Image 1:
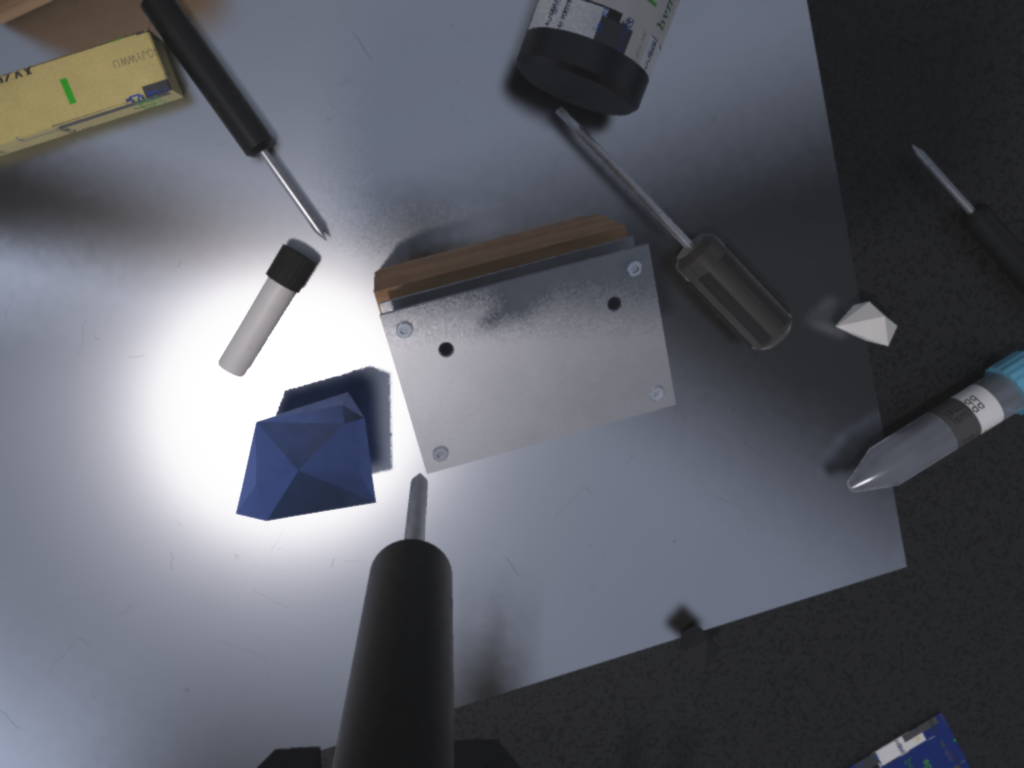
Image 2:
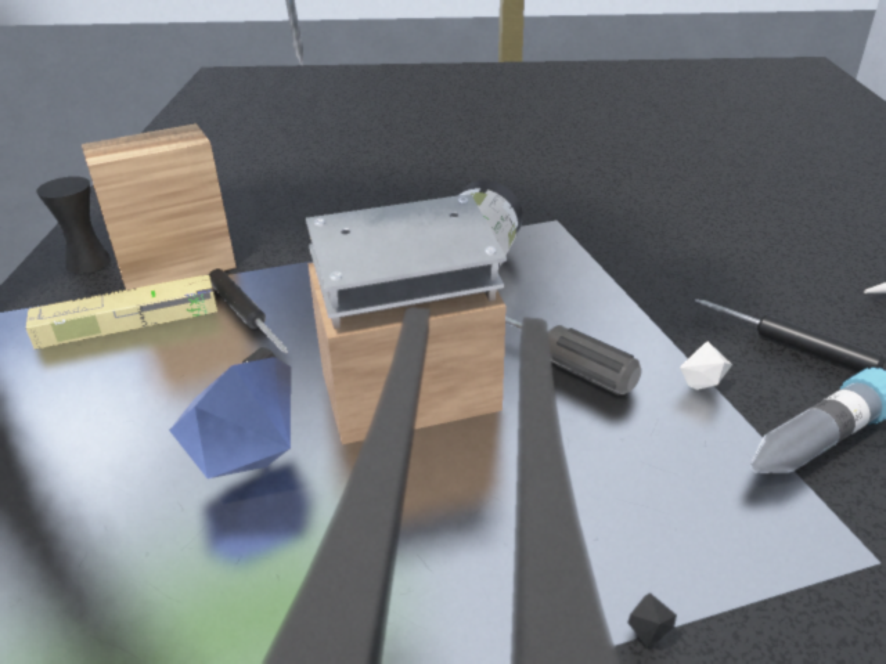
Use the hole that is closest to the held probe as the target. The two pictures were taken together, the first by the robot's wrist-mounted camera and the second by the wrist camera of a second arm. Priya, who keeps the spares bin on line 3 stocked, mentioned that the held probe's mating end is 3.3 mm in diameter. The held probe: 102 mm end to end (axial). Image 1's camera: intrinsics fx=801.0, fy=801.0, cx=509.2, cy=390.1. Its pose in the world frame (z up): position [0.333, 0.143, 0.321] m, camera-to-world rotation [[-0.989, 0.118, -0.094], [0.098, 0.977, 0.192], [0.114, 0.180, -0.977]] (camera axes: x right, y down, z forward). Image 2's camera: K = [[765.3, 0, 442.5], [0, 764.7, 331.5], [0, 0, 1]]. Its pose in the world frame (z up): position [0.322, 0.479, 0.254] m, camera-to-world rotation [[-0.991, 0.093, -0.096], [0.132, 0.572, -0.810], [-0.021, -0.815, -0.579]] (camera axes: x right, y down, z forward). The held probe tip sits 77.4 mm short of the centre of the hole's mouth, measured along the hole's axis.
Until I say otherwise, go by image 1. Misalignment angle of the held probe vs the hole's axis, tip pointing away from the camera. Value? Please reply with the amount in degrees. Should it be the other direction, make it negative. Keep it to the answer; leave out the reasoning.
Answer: 4

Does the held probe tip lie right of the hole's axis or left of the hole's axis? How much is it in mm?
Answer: left, 11.2 mm

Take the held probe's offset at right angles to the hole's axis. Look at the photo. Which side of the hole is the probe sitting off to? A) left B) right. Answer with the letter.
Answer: A

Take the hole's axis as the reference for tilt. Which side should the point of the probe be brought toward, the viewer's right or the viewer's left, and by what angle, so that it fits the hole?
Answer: The viewer's left, 4°

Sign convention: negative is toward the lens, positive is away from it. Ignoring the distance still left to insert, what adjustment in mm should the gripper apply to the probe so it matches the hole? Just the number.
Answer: -0.7

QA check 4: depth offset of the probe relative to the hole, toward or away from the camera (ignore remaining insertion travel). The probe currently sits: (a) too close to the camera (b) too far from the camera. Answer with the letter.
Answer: b
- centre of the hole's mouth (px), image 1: (446, 349)
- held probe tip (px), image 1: (420, 474)
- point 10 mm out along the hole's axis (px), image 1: (449, 359)
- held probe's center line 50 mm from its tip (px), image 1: (408, 610)
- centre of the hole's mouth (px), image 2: (345, 231)
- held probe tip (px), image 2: (301, 65)
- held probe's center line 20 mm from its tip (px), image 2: (291, 9)
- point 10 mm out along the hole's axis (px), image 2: (344, 212)
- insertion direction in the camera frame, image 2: [-0.02, 0.72, 0.69]
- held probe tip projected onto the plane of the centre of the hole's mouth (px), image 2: (320, 234)
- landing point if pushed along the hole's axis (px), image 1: (407, 359)

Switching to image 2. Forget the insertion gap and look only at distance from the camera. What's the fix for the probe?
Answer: Move it away from the camera.

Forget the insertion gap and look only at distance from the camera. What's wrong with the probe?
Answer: Too close to the camera.

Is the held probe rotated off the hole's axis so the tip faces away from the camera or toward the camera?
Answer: toward
